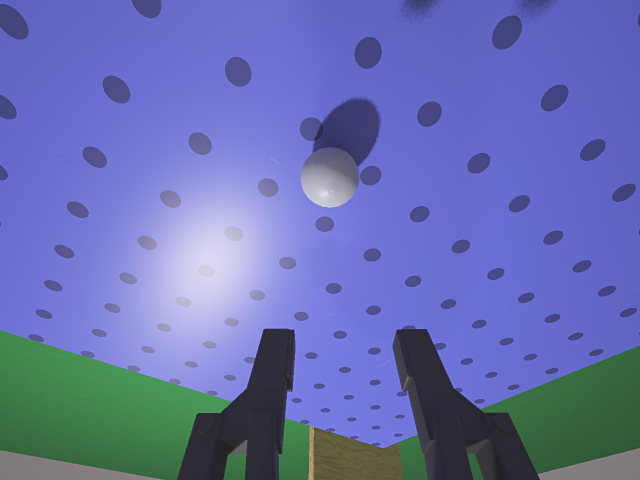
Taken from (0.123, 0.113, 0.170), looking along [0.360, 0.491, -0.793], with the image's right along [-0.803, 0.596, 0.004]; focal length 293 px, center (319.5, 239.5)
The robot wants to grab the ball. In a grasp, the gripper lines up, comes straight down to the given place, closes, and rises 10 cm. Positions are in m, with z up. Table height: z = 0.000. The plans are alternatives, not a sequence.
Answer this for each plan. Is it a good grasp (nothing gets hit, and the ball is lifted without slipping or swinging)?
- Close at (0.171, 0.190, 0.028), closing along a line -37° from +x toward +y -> No.
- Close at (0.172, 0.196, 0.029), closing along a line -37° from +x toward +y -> No.
